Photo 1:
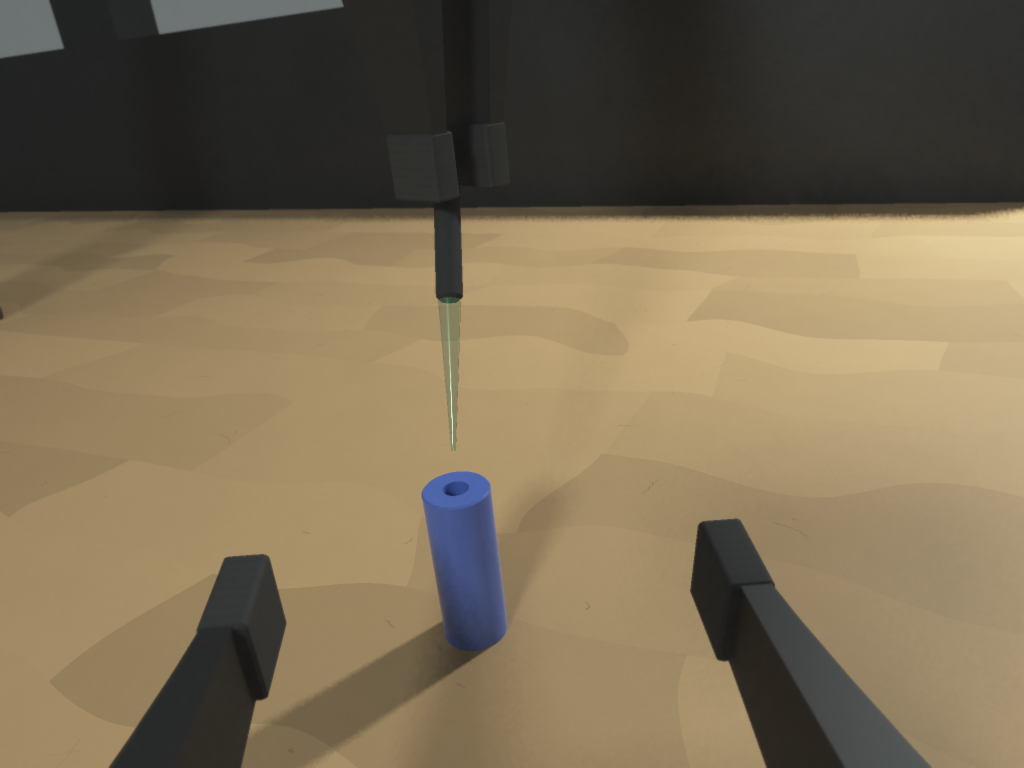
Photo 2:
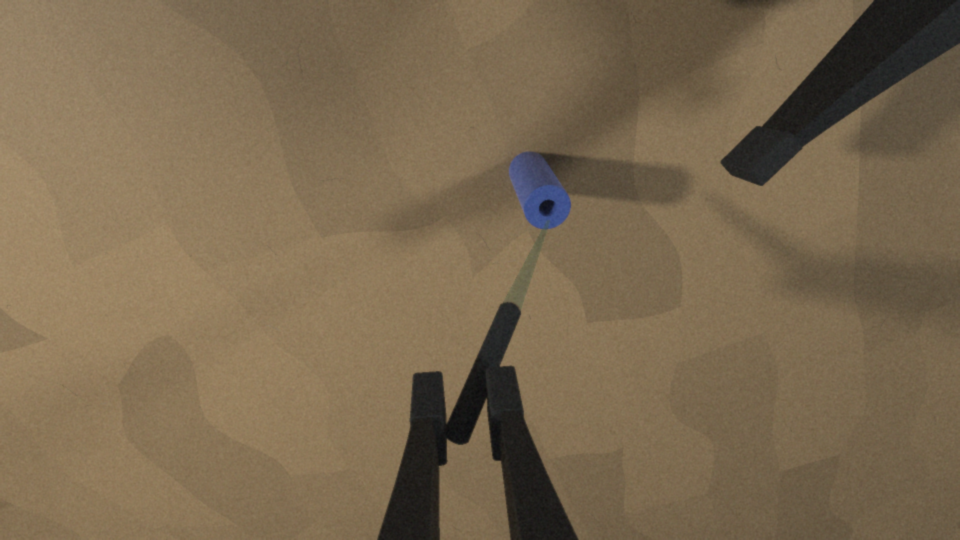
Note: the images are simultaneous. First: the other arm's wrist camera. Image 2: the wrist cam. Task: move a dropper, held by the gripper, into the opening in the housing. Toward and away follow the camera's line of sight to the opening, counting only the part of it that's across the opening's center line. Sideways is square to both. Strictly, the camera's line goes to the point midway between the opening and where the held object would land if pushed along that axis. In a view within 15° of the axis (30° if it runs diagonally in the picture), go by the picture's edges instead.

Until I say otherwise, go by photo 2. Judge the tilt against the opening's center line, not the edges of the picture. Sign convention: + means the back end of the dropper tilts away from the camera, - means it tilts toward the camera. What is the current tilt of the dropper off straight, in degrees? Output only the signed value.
+8
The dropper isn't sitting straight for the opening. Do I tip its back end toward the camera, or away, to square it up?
Toward
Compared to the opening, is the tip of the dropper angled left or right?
Right.
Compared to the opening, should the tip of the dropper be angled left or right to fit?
Left.
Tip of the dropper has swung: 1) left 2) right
2
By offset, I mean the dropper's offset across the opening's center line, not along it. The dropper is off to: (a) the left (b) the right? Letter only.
a
